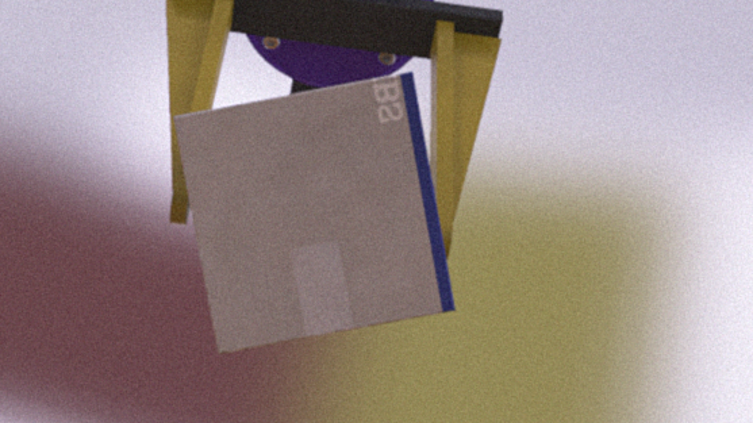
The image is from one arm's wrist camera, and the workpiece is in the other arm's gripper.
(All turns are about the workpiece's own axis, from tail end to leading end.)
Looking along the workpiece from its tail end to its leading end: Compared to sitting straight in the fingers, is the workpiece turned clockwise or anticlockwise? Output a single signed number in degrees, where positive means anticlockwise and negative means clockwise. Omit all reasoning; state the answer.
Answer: -18.3

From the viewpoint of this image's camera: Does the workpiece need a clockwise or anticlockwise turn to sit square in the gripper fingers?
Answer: Clockwise

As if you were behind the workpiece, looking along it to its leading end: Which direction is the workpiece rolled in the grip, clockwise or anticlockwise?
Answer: Clockwise

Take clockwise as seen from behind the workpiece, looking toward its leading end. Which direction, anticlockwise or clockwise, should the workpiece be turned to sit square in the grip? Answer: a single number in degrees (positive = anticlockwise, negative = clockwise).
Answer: 18.3
